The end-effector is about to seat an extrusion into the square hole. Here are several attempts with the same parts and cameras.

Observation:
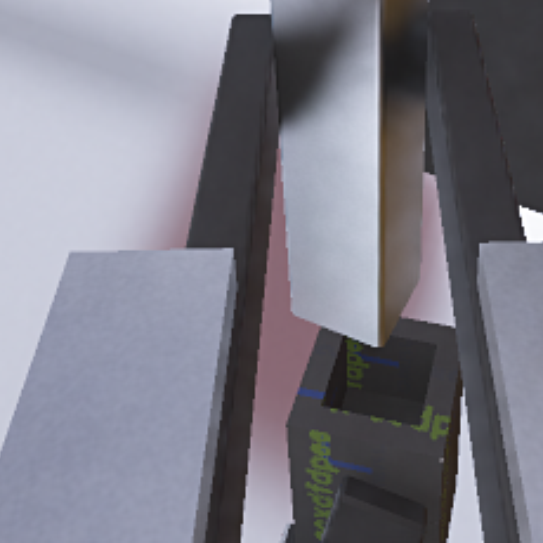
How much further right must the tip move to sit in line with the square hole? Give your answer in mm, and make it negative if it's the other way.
5
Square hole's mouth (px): (380, 374)

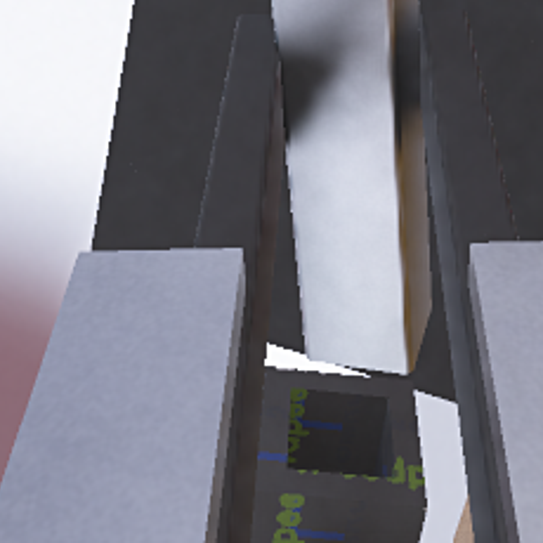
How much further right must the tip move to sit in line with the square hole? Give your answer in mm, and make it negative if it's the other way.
-2
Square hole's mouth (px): (340, 431)

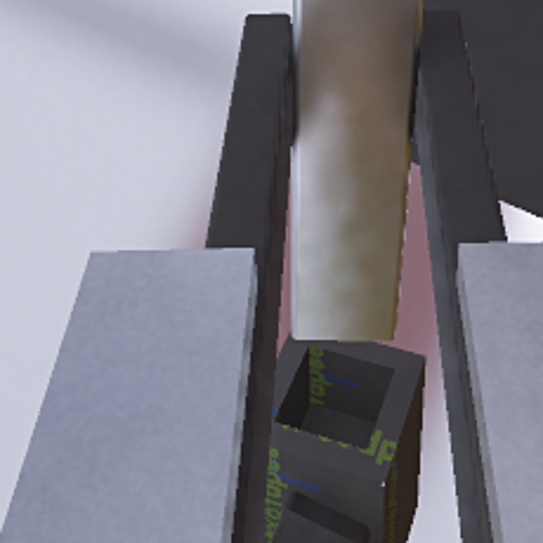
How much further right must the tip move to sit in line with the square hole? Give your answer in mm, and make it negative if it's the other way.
-2
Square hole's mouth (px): (336, 394)

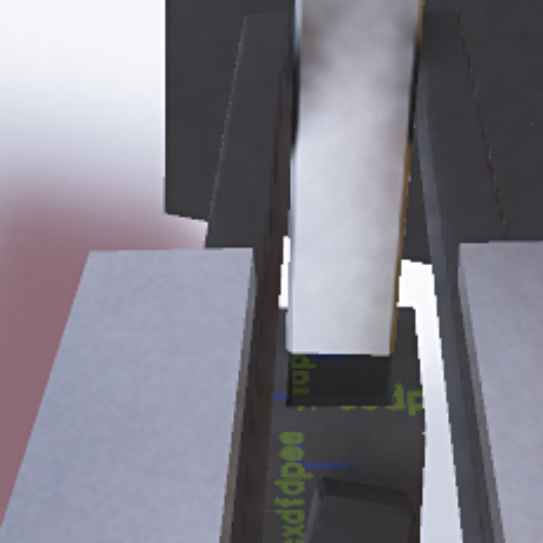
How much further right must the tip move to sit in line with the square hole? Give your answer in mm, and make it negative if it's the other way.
0
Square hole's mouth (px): (340, 363)

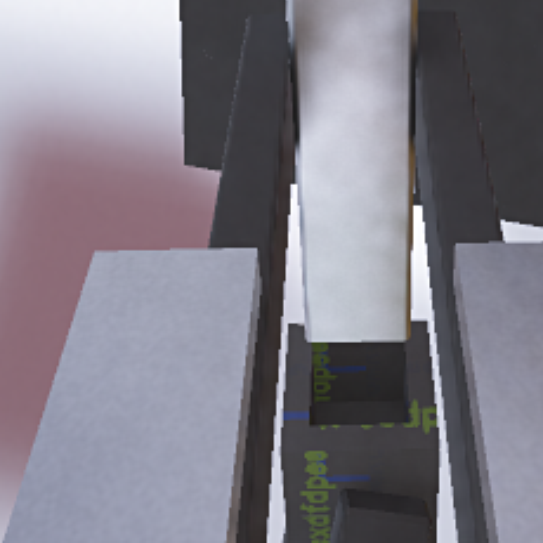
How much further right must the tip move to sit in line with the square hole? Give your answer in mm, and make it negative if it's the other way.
0
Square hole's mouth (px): (359, 381)
